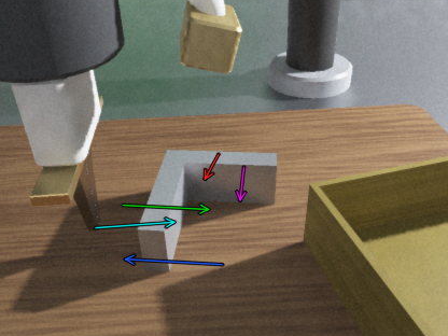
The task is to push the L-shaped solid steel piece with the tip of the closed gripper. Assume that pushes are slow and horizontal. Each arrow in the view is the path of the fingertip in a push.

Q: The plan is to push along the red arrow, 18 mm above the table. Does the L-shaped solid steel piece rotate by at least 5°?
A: No

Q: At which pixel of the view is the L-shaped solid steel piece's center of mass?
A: [196, 192]

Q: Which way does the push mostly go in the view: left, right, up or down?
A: down

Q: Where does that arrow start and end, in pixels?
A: From [218, 154] to [204, 179]
